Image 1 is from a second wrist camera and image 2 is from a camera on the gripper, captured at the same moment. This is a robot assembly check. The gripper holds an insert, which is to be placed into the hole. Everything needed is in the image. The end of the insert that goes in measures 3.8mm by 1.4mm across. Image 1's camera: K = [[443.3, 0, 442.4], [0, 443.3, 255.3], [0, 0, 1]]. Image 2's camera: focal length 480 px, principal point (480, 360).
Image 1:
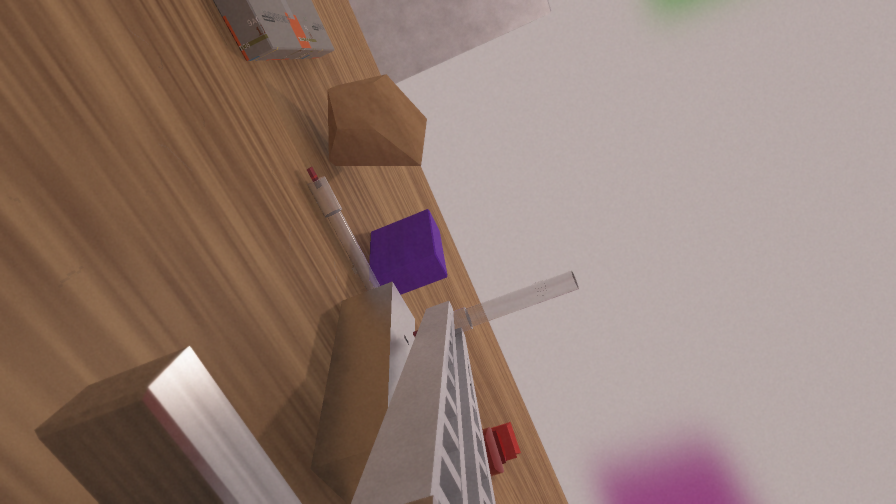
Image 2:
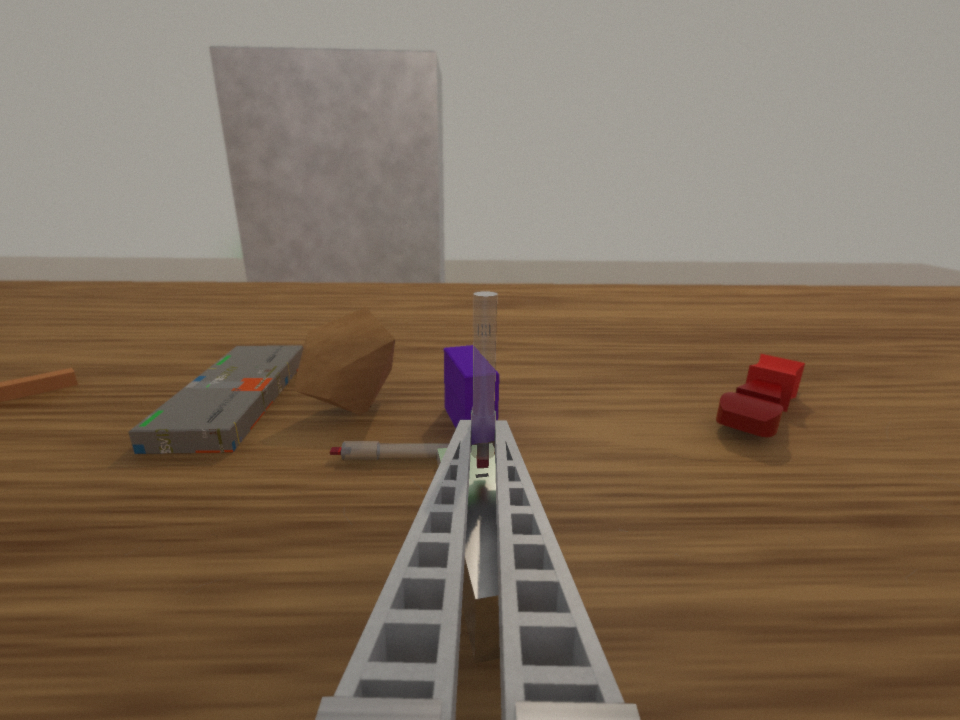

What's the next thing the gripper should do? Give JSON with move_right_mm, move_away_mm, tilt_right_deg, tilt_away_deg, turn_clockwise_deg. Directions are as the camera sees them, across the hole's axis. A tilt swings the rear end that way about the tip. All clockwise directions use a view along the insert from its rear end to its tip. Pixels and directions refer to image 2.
{"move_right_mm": -0.1, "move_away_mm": 0.0, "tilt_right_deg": 0, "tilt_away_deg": 0, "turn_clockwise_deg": -5}
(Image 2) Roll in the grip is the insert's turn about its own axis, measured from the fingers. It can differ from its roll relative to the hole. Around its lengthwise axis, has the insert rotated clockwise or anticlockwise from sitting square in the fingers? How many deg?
Hard to tell from this view: probably between 1° clockwise and 34° anticlockwise. I'd look again from closer, or from another side.
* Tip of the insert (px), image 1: (415, 337)
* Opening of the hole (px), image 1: (406, 339)
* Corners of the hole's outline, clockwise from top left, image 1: (404, 334), (409, 342), (409, 345), (404, 337)
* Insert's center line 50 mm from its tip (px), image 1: (552, 287)
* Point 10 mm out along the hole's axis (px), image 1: (432, 330)
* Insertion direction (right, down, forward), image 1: [-0.92, 0.35, 0.15]
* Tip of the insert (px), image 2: (482, 467)
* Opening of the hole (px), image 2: (482, 475)
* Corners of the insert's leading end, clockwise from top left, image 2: (476, 466), (488, 465), (488, 468), (477, 468)
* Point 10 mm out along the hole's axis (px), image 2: (482, 449)
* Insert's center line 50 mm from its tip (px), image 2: (485, 320)
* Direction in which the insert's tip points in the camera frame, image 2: [-0.01, 0.93, 0.36]
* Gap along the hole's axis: 3.2 mm
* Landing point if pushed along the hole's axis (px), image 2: (482, 475)
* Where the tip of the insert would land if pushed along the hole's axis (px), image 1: (406, 340)
